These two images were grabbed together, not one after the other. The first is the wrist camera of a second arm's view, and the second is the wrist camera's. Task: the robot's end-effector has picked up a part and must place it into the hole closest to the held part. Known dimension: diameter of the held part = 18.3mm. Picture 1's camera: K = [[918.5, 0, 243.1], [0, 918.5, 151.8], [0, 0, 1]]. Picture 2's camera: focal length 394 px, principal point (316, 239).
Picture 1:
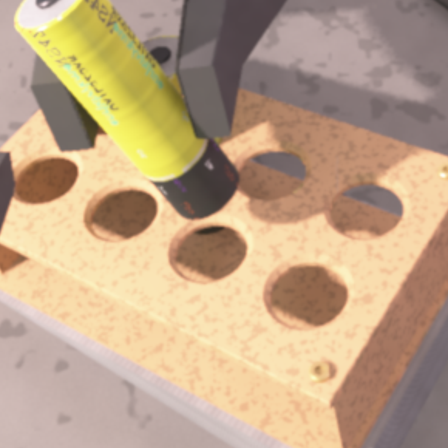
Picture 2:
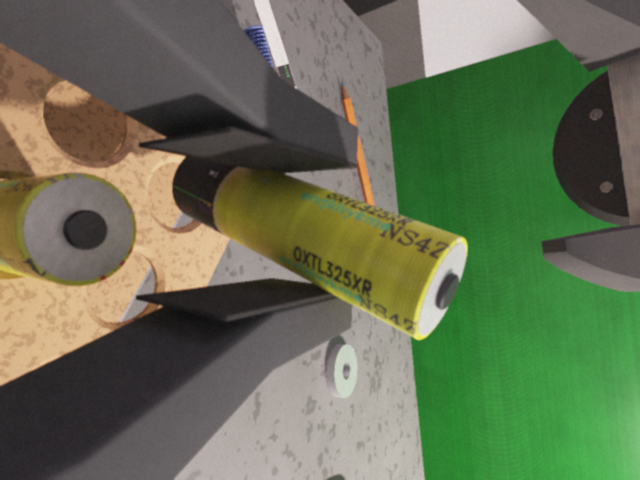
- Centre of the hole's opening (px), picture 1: (210, 247)
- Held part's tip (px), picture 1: (207, 191)
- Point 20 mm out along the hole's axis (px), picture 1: (193, 197)
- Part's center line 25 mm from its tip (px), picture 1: (154, 126)
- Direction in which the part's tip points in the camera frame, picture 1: [0.46, 0.62, 0.63]
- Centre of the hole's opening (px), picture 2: (180, 195)
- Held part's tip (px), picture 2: (203, 183)
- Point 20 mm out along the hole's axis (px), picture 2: (228, 193)
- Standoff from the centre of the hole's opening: 16.2 mm
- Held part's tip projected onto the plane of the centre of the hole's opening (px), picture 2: (165, 185)
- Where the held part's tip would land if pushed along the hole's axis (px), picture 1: (219, 231)
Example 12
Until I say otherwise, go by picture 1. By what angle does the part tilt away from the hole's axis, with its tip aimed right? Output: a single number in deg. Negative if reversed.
+17
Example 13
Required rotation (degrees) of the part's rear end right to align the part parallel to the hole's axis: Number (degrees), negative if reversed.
+17
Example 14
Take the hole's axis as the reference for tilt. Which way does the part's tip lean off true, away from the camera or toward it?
Toward
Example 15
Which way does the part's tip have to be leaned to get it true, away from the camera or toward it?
Away
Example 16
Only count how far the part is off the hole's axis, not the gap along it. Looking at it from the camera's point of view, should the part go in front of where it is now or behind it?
front
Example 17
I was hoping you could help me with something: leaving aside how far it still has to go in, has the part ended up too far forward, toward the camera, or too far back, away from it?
back
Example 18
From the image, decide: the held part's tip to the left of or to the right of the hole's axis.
Right
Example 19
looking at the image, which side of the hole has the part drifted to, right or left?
right
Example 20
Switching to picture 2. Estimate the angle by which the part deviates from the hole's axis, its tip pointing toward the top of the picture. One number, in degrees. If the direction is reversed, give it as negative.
+17
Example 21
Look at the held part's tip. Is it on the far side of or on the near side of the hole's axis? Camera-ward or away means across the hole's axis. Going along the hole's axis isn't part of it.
Near side
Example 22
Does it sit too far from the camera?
No.
